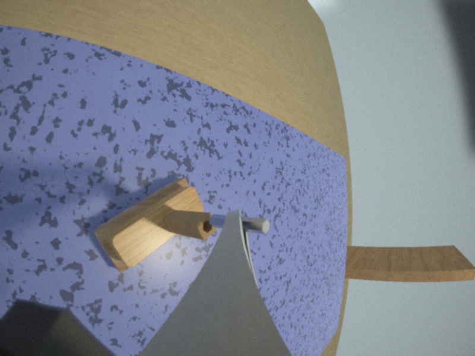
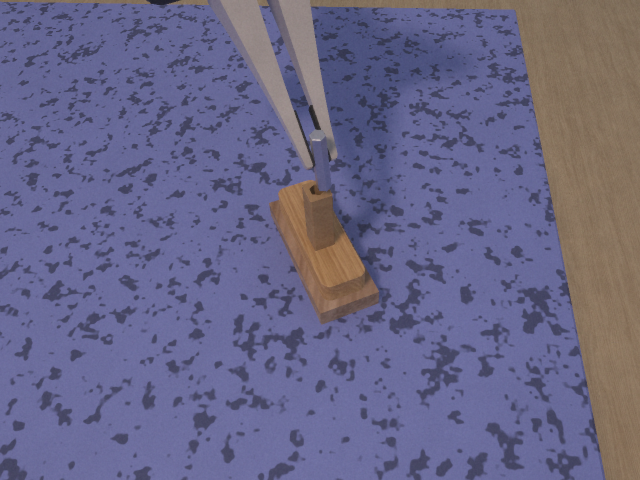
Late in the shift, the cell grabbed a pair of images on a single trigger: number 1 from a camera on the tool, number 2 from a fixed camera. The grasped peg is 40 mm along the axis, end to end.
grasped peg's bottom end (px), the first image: [213, 220]
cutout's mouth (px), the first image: [207, 226]
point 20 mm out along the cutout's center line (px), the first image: [229, 229]
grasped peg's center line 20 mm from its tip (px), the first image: [237, 223]
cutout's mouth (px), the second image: [317, 189]
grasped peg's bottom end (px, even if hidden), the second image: [324, 186]
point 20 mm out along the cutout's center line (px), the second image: [315, 164]
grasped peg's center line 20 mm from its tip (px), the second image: [320, 162]
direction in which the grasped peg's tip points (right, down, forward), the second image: [0.09, 0.56, 0.82]
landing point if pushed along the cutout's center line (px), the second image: [324, 191]
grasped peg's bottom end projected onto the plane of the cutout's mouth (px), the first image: [208, 219]

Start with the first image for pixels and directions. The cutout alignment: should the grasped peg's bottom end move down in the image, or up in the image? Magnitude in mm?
4.5 mm down

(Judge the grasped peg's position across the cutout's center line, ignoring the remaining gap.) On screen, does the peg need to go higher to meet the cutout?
No

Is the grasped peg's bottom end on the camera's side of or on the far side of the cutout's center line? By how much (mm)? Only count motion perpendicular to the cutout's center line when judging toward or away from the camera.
0.4 mm to the far side

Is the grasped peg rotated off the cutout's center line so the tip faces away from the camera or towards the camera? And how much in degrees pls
4 deg towards

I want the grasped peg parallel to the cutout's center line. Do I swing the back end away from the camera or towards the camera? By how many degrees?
4 deg towards

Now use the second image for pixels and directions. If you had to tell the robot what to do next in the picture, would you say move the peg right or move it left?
I'd say move it left.

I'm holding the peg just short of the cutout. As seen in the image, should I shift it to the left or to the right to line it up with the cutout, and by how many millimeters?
To the left, 4.1 mm
